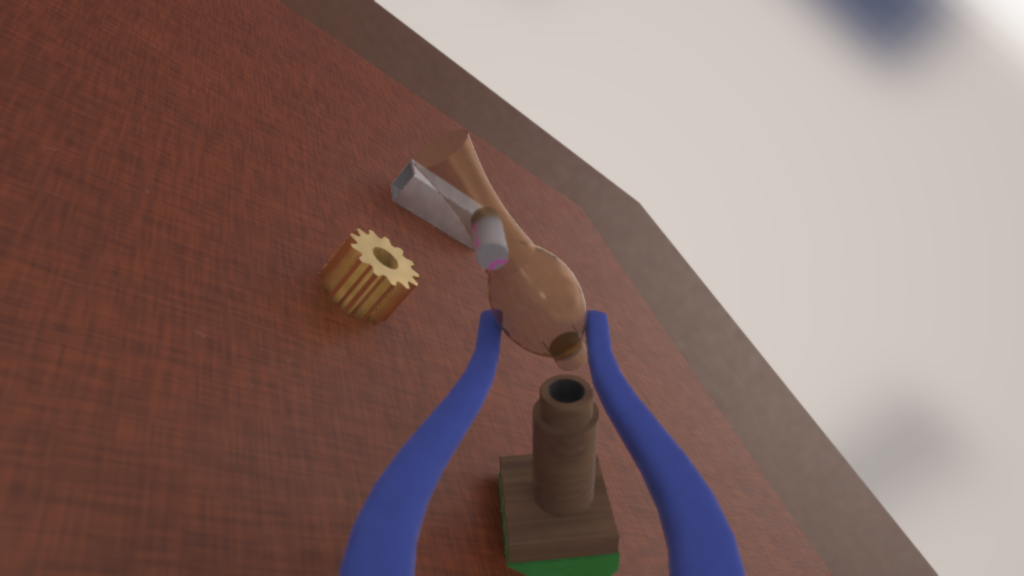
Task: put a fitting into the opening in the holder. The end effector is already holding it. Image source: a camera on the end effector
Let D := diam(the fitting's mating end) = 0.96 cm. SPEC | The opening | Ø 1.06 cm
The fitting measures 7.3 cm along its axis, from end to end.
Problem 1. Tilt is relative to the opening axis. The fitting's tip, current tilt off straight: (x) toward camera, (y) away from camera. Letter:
y
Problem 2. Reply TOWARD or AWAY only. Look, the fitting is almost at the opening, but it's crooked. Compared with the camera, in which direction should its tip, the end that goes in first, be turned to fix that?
TOWARD
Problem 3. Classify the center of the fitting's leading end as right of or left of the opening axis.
right
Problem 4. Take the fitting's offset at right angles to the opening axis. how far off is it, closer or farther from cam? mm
closer, 1.6 mm
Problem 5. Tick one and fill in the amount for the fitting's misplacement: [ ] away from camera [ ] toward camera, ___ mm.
Toward camera, 1.6 mm
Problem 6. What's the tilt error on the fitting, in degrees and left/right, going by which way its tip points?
24.8° right
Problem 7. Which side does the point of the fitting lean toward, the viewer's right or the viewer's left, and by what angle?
The viewer's right, 24.8°
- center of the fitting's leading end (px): (573, 358)
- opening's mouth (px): (566, 390)
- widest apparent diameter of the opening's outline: 36 px
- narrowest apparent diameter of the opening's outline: 24 px
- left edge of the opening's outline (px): (548, 389)
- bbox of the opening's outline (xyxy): [548, 379, 584, 402]
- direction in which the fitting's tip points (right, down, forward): [0.45, 0.69, 0.57]
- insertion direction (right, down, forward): [0.01, 0.85, 0.52]
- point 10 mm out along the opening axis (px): (567, 363)
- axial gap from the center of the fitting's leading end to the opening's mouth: 13.3 mm
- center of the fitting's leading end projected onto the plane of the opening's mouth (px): (571, 394)
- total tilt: 26.9°
